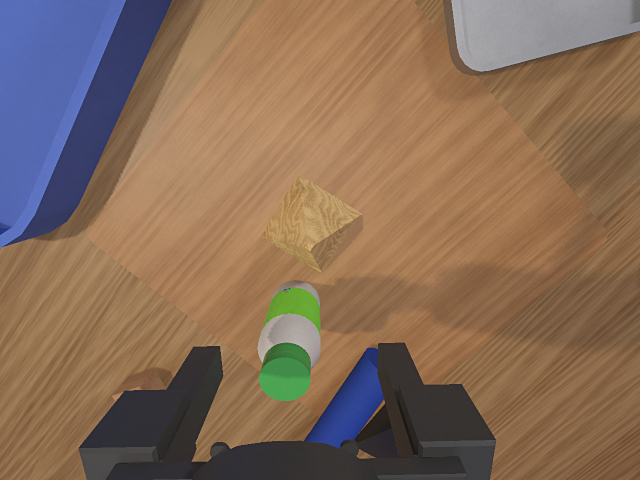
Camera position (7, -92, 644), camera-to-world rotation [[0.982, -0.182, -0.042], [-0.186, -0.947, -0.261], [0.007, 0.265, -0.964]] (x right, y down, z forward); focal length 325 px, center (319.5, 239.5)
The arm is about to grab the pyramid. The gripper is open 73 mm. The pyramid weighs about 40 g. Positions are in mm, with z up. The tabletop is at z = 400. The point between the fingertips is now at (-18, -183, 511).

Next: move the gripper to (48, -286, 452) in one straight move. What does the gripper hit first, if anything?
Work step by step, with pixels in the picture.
Path of the gripper's tip: (299, 358) to (423, 413)
Height above the table: 111 mm to 52 mm
After 40 mm, a finger hits the bottle at (279, 391).
Answer: The bottle
